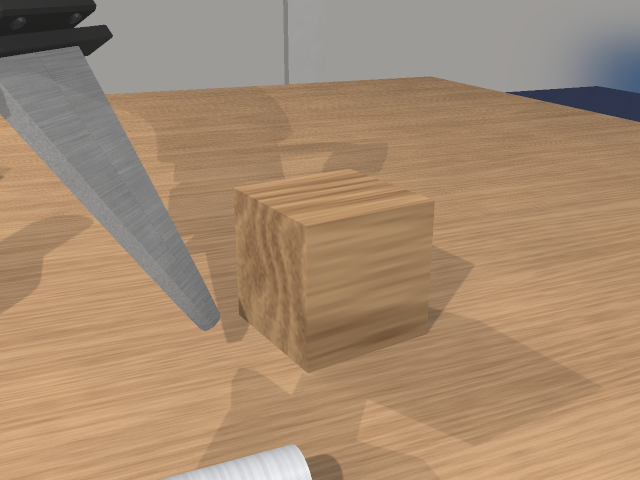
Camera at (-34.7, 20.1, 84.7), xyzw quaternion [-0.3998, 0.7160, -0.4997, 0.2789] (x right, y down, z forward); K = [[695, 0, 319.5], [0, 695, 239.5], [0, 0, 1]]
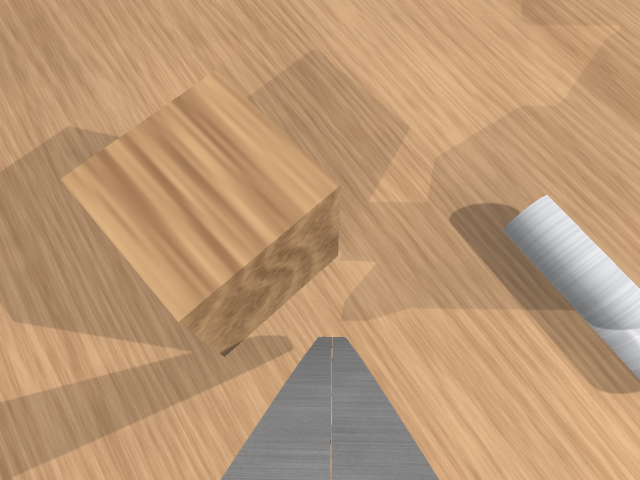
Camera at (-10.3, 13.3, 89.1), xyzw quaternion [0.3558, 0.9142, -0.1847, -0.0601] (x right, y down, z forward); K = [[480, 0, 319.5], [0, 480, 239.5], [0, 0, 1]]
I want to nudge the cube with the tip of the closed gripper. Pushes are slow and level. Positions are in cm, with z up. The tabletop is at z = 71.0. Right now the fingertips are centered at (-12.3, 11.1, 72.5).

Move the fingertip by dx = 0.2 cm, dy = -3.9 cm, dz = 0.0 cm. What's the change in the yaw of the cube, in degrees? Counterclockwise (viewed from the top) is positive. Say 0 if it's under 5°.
0

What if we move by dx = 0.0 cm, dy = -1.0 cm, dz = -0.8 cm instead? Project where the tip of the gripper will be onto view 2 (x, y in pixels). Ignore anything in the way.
(312, 325)

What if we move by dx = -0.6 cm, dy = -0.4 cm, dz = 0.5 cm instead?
(336, 317)
